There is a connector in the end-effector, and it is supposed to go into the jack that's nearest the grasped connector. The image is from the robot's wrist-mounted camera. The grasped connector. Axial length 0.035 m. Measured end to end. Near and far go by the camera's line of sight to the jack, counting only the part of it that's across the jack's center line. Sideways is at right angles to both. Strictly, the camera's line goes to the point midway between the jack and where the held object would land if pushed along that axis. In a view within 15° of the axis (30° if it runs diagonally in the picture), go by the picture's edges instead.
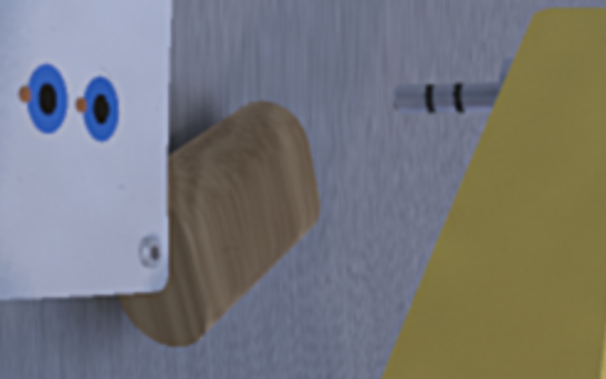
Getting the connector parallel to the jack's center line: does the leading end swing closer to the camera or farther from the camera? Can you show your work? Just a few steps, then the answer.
Leading end at [395, 99]
10 mm back along its center line: [475, 97]
If it were straight, that would be at [474, 99]
The difference has a component of 2.1 px farther from the camera
At about 2.65 px/mm, that's 2.1 / 2.65 = 0.8 mm
Its back end leans asin(0.8 / 10) = 5° that way, so its leading end points closer to the camera
Answer: Farther
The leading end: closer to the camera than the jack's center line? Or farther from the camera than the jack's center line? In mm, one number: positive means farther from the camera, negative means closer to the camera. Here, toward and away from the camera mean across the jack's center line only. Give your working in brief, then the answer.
Leading end at [395, 99], jack at [101, 109]
Gap along the axis ≈ 41.6 mm
Pushed straight in, it lands at [111, 88]
Its miss has a component of 10.5 px farther from the camera
Scale that way ≈ 4.27 px/mm
Offset = 10.5 / 4.27 = 2.5 mm
Answer: 2.5
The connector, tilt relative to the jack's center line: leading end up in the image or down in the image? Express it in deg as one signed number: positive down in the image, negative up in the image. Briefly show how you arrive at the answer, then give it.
Leading end at [395, 99]
10 mm back along its center line: [475, 97]
If it were straight, that would be at [474, 99]
The difference has a component of 2.3 px up in the image
At about 8.45 px/mm, that's 2.3 / 8.45 = 0.3 mm
Its back end leans asin(0.3 / 10) = 2° that way, so its leading end points down in the image
Answer: 2
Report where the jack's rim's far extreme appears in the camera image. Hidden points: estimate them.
[109, 109]
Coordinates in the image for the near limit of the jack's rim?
[92, 108]
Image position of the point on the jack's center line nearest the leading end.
[388, 122]
